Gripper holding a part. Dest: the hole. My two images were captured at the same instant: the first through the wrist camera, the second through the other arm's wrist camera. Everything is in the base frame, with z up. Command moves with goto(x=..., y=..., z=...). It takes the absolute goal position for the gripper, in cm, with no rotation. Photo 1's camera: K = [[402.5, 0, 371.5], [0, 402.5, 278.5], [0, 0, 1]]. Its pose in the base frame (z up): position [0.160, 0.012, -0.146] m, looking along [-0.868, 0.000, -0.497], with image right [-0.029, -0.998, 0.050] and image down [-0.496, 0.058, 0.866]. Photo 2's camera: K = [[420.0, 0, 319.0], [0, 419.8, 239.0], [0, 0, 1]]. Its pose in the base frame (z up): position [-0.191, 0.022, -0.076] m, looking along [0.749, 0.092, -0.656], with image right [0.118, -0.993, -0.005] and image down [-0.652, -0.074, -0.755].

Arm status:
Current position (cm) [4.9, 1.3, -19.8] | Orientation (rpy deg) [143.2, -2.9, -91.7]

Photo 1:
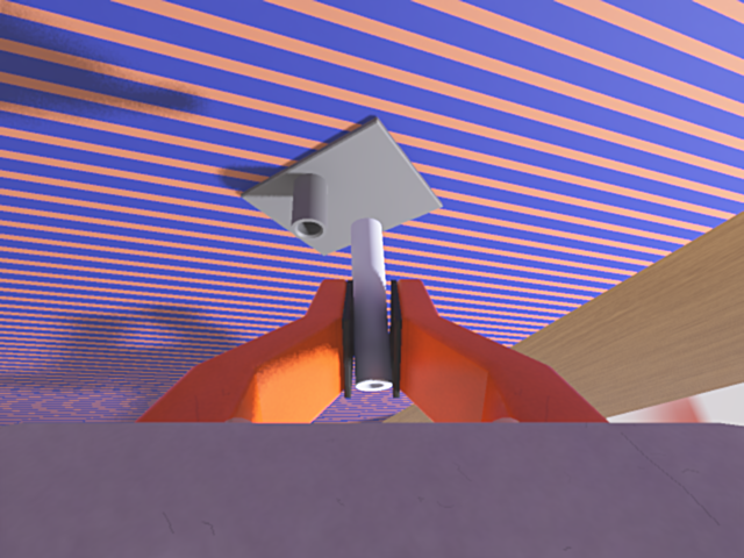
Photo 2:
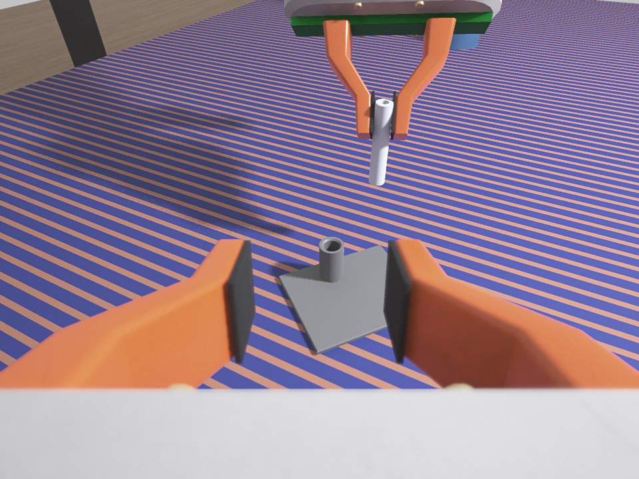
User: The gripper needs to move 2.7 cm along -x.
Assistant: goto(x=2.2, y=1.3, z=-19.8)
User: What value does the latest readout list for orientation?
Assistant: [143.2, -2.9, -91.7]
